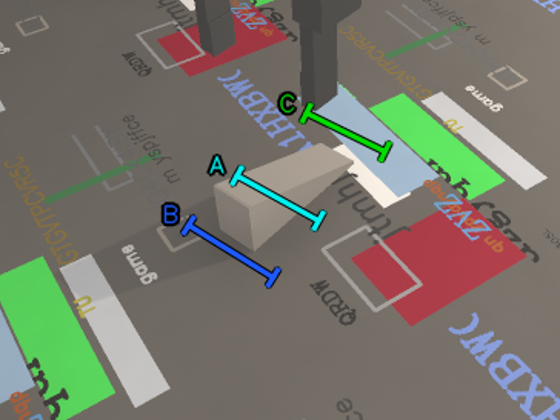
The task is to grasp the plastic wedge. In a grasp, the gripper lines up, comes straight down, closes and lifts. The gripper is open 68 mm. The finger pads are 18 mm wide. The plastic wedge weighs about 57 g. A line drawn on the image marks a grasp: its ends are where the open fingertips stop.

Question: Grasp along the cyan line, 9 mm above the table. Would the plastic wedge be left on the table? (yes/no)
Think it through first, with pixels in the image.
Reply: Open fingertips: (237, 175) and (318, 220)
Way in: clear.
The fingers overlap it by 21 mm from their tips.
Width at the pads: 29 mm
Once gripped, the pads press on it head-on.
Weight: about 57 g
Center of mass: (273, 193), 1 mm horizontally from the middle of where it's gripped
The pads can hold that.
Answer: no
